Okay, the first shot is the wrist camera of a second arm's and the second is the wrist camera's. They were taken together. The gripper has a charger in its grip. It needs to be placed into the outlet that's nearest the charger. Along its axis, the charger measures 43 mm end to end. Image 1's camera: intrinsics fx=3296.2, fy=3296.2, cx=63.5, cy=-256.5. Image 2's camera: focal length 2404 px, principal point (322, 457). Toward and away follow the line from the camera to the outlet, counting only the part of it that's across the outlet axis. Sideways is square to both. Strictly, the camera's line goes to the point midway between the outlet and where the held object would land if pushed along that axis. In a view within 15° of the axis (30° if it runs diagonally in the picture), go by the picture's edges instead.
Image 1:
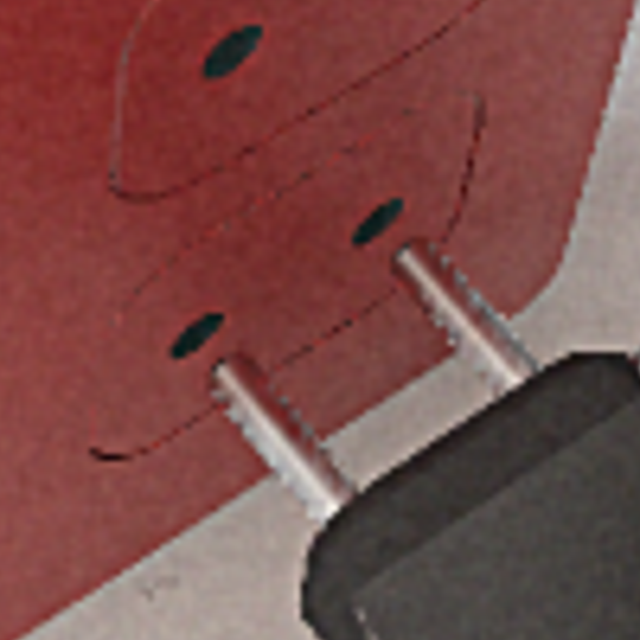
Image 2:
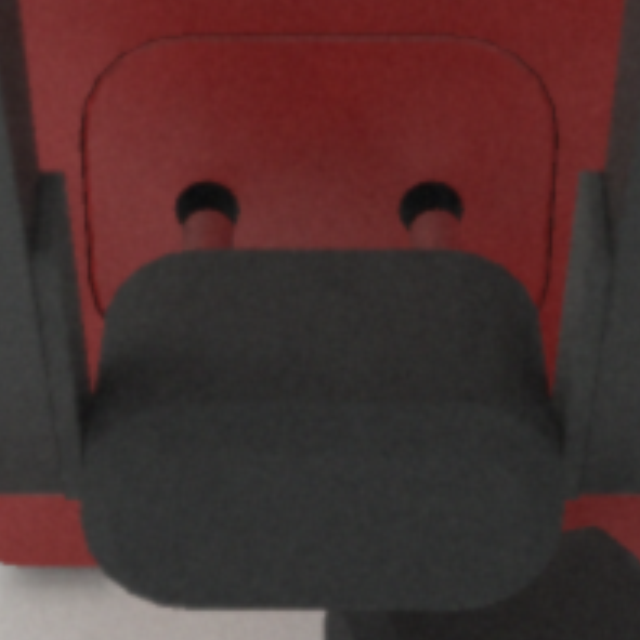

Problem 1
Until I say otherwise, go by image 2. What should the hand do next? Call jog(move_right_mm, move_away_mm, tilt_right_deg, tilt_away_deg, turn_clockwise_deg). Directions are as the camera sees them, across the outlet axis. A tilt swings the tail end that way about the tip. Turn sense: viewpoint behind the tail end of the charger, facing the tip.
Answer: jog(-0.3, -0.1, 0, 0, 0)
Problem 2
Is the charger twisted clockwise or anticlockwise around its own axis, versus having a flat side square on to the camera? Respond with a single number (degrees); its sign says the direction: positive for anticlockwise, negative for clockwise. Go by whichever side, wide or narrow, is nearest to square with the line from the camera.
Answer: 0
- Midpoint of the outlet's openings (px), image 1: (287, 278)
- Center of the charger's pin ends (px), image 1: (316, 308)
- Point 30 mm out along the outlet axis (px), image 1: (524, 556)
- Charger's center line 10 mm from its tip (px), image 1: (393, 399)
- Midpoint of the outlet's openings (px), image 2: (319, 209)
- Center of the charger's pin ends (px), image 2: (322, 230)
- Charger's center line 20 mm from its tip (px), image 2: (322, 354)
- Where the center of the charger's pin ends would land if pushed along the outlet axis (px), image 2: (322, 210)
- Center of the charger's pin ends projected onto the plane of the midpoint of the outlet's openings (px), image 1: (290, 277)
